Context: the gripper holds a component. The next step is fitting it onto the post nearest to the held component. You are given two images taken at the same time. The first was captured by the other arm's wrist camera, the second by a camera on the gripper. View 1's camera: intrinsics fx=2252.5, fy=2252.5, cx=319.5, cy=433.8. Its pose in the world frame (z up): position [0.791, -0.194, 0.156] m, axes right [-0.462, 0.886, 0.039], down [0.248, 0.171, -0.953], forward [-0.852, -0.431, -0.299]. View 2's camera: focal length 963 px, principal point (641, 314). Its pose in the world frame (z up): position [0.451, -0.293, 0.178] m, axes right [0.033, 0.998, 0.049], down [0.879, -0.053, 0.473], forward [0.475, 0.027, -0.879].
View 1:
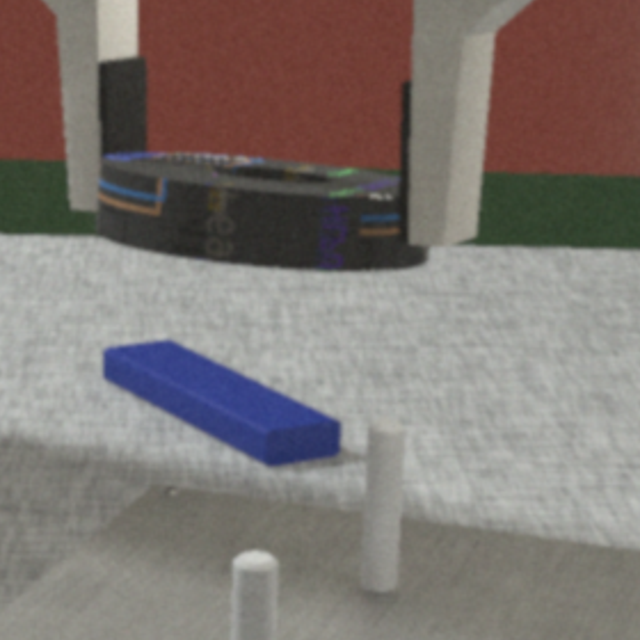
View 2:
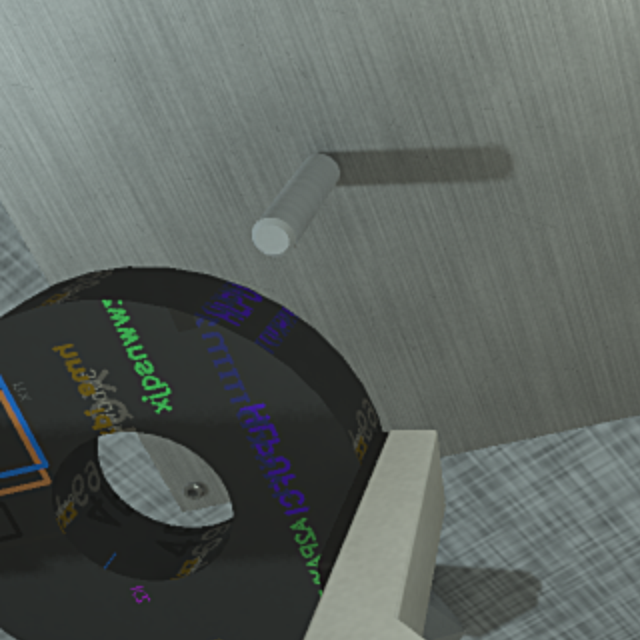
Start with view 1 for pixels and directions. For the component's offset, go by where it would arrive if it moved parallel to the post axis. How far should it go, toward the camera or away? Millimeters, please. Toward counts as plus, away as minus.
-6 mm
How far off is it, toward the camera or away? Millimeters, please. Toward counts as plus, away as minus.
+6 mm
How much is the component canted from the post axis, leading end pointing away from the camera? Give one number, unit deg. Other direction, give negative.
-5
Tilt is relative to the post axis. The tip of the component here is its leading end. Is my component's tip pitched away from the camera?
No.
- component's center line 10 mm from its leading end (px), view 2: (143, 508)
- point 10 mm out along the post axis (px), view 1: (258, 494)
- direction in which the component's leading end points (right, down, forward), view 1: [-0.09, 0.97, 0.21]
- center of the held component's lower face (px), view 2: (181, 459)
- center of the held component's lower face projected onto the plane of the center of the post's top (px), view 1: (251, 572)
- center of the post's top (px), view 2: (272, 239)
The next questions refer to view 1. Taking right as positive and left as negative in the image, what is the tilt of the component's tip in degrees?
-3°
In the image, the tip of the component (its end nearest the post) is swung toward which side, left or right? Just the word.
left
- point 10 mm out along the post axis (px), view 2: (252, 266)
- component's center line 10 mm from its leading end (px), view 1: (268, 175)
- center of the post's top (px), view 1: (256, 557)
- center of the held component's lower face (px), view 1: (262, 245)
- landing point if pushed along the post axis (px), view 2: (296, 272)
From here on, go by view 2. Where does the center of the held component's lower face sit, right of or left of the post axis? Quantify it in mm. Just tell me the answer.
right, 3 mm
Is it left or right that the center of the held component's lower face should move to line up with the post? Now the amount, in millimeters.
left, 3 mm
